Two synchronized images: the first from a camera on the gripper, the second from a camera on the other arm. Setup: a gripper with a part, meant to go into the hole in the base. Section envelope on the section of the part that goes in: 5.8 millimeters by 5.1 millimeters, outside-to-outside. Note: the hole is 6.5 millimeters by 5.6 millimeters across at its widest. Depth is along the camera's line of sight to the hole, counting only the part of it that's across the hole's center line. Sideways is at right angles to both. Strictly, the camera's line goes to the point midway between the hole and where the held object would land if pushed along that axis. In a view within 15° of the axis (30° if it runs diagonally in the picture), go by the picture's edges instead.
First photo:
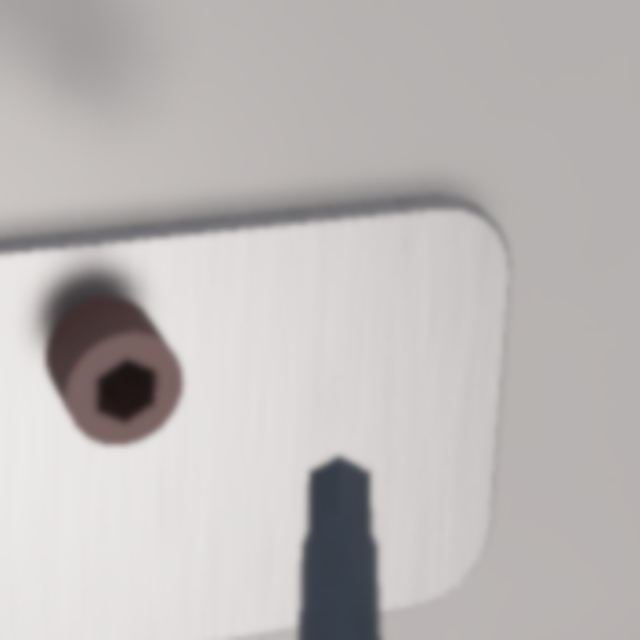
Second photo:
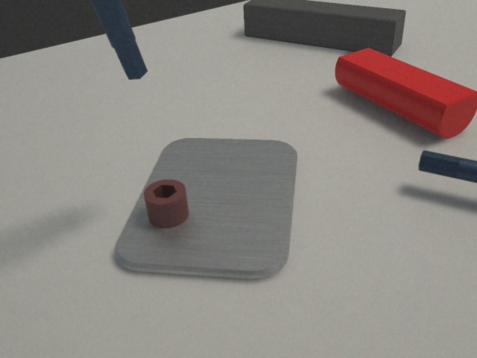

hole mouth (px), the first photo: (126, 391)
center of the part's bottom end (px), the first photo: (339, 485)
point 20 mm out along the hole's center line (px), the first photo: (195, 503)
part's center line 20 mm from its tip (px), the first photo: (339, 623)
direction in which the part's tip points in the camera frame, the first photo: [0.00, -0.21, 0.98]
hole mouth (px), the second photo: (164, 191)
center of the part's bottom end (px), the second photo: (136, 72)
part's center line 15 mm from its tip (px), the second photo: (115, 23)
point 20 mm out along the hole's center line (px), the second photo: (153, 123)
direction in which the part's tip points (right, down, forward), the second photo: [0.14, 0.55, 0.82]
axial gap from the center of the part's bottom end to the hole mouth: 29.3 mm
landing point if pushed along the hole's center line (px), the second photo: (154, 172)
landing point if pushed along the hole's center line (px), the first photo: (220, 325)

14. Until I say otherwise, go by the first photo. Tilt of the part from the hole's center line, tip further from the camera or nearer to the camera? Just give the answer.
further

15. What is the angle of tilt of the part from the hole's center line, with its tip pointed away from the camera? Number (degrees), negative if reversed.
+14

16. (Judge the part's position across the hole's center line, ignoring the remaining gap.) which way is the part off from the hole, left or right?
right

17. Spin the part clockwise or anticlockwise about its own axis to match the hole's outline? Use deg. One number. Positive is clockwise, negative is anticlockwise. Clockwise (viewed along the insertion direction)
+3

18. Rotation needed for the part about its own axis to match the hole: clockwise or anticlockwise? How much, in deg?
clockwise, 3 deg

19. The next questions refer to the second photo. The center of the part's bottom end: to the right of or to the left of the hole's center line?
left

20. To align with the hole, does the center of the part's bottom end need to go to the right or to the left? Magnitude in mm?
right, 1.8 mm

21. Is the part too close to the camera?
No.

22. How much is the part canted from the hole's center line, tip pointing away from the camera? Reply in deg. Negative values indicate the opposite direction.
+19
